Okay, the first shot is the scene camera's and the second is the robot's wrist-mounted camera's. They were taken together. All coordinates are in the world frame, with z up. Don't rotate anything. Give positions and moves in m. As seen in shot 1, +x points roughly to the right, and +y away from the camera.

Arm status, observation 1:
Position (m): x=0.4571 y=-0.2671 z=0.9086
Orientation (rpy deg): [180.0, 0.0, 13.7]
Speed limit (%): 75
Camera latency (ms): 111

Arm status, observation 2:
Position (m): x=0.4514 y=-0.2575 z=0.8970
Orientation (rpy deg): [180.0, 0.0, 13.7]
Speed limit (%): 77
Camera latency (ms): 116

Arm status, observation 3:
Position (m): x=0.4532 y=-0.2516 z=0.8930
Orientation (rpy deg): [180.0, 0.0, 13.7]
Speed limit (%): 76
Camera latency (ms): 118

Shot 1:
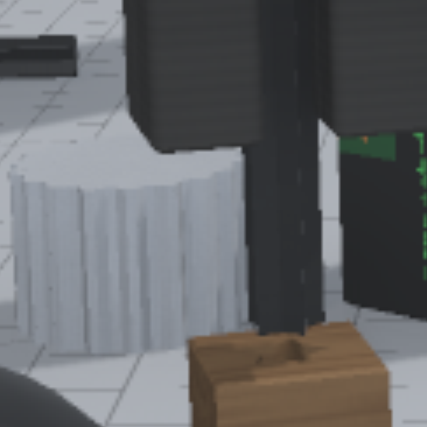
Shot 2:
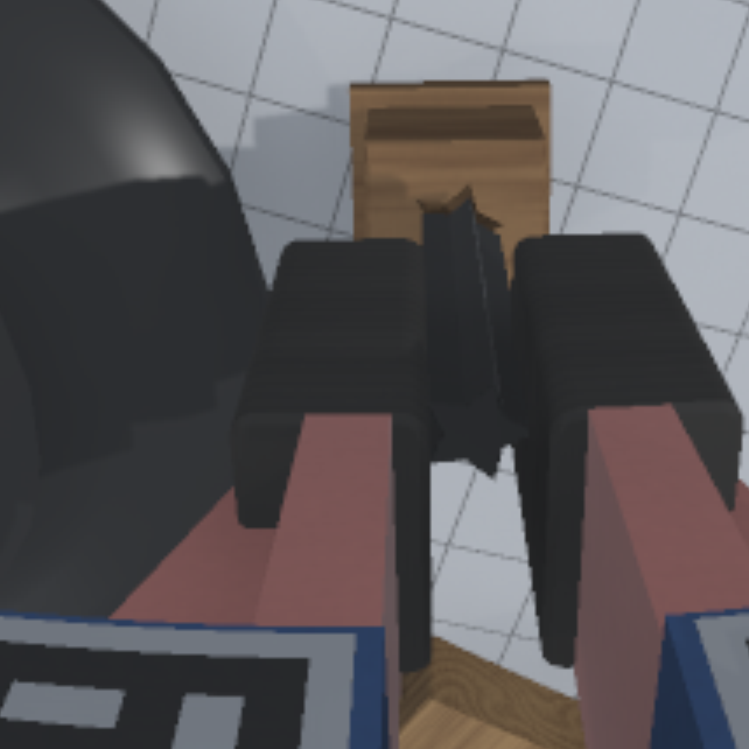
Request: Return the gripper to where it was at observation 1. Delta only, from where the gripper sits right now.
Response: x=0.0039 y=-0.0155 z=0.0156

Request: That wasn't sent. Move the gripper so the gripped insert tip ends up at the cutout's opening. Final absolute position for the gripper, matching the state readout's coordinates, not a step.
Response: x=0.4532 y=-0.2516 z=0.8905
